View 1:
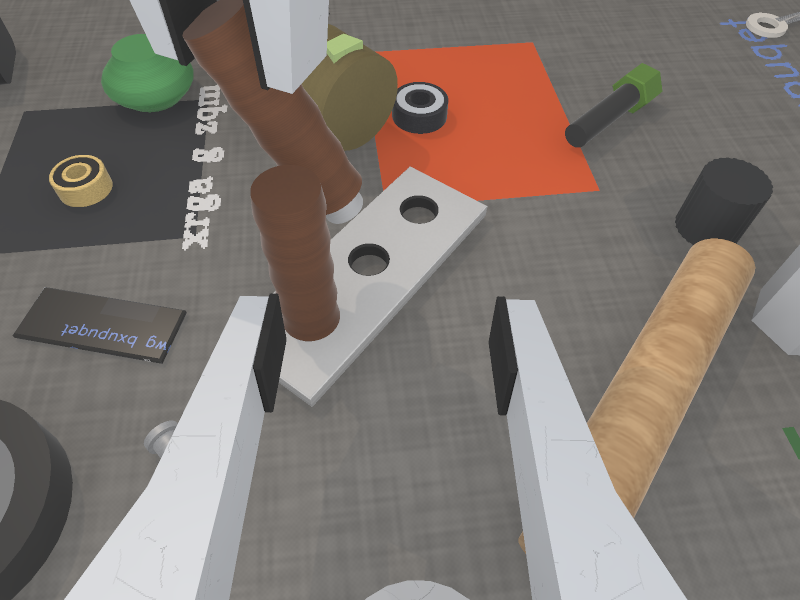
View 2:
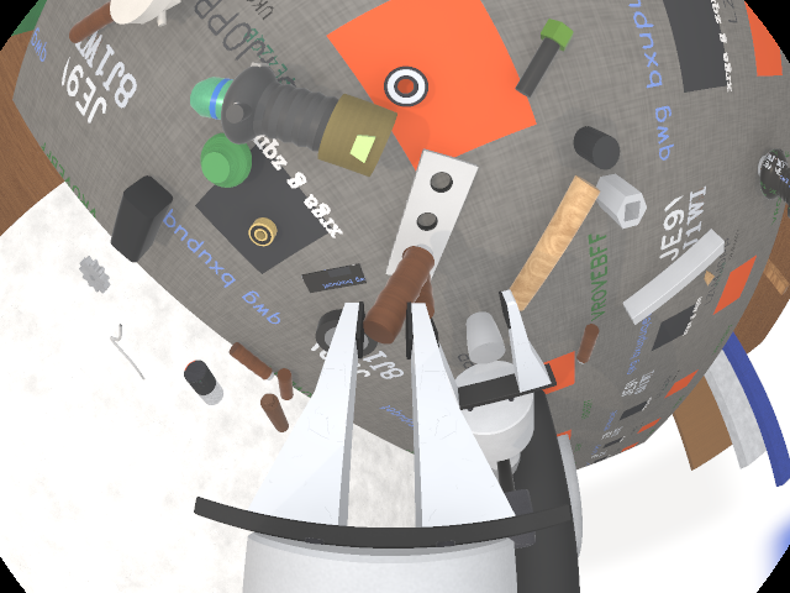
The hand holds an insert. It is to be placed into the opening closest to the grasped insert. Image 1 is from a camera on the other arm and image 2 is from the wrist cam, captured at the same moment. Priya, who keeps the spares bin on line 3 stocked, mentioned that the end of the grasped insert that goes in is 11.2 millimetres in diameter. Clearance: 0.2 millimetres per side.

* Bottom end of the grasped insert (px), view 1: (345,209)
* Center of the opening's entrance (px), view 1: (368,259)
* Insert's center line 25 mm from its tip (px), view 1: (296,137)
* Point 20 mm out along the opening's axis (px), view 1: (366,214)
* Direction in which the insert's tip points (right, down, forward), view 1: [0.40, 0.58, 0.71]
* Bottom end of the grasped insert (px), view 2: (423,252)
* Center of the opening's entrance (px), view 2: (427,221)
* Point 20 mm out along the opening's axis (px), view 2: (430,239)
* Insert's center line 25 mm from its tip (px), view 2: (406,282)
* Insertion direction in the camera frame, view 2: [0.00, -0.71, 0.71]
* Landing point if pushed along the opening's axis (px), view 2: (420,228)
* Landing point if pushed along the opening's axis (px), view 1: (350,267)
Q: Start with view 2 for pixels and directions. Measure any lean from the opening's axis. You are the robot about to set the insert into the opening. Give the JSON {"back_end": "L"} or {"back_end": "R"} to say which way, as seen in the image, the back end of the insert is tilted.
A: {"back_end": "L"}
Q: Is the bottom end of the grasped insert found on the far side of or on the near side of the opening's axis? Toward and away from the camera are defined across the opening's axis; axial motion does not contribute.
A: Far side
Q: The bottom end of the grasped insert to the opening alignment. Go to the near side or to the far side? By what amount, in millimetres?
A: Near side, 4 mm
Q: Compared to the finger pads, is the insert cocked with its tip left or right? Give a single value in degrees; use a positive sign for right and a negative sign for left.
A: +24
